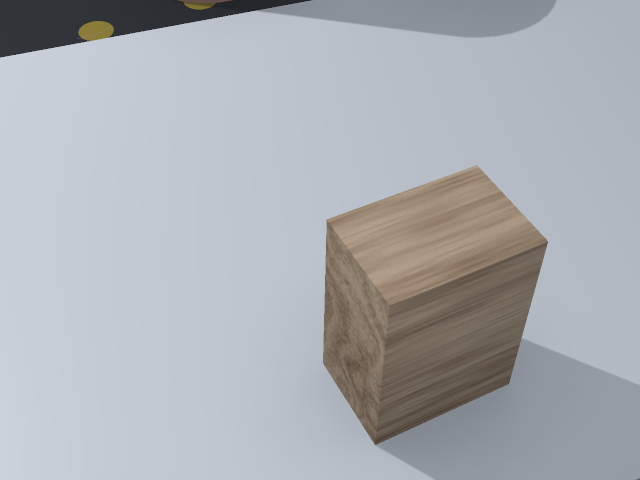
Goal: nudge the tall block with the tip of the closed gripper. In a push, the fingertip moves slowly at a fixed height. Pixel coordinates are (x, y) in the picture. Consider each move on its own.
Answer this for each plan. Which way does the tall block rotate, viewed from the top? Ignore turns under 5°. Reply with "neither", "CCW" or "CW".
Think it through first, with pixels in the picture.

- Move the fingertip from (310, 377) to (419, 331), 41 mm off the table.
Center of mass: (424, 308)
Looking along the push, its line passes 13 mm right of the center of mass.
Pushing on the right turns it counterclockwise.
Answer: CCW

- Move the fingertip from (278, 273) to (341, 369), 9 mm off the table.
Center of mass: (424, 308)
Looking along the push, its line passes 22 mm right of the center of mass.
Pushing on the right turns it counterclockwise.
Answer: CCW
